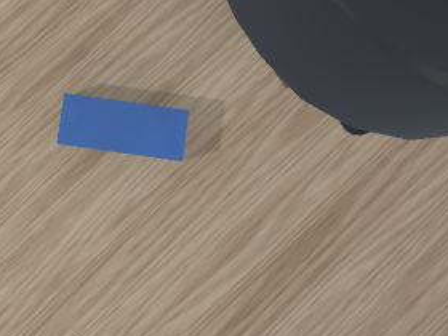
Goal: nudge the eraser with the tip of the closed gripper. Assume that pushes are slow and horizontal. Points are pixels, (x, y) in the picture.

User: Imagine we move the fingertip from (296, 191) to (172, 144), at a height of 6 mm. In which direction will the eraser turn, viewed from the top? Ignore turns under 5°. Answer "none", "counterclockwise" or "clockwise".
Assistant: none

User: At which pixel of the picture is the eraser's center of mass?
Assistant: (123, 127)

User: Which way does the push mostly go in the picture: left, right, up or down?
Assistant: left
